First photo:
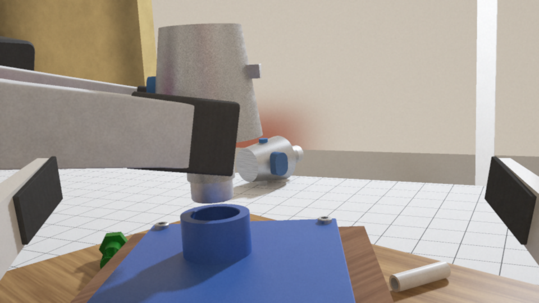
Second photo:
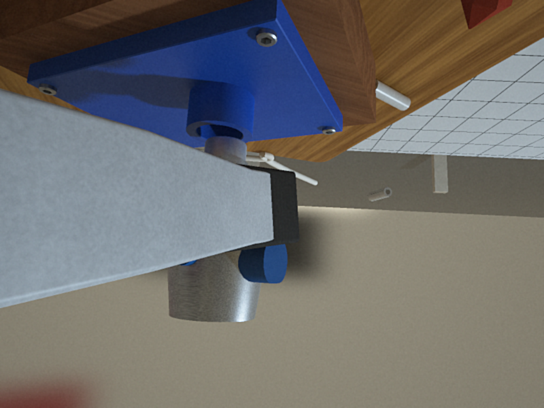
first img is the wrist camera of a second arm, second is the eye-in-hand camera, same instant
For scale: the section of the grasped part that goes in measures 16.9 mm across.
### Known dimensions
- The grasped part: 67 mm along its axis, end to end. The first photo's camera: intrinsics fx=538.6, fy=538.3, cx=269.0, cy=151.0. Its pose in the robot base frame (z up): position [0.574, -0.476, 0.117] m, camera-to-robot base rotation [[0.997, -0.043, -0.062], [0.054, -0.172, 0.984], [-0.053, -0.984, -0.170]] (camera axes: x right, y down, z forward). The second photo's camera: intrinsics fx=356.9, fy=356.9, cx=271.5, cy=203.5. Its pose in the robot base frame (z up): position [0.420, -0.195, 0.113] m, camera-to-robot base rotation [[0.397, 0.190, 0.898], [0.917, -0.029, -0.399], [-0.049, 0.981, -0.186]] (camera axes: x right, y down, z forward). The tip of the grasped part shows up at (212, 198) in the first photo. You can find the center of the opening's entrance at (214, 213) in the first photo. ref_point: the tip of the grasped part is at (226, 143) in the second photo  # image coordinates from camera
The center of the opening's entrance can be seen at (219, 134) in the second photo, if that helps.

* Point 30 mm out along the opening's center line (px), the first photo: (209, 137)
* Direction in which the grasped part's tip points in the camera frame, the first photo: [0.05, 0.98, 0.17]
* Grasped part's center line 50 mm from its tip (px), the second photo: (216, 269)
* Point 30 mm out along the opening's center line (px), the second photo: (213, 205)
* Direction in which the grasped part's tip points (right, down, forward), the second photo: [0.05, -0.98, 0.19]
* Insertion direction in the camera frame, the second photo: [0.05, -0.98, 0.19]
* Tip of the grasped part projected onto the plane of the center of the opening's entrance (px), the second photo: (227, 132)
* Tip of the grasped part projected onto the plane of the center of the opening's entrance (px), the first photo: (213, 210)

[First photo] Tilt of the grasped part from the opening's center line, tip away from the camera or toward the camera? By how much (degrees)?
0 degrees

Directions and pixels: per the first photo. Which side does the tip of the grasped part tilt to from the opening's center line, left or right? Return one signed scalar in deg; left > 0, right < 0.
0

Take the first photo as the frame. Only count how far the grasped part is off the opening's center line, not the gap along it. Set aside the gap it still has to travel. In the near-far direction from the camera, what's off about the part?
It's too far from the camera.

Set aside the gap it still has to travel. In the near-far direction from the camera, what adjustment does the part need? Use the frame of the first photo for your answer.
Move it nearer the camera.
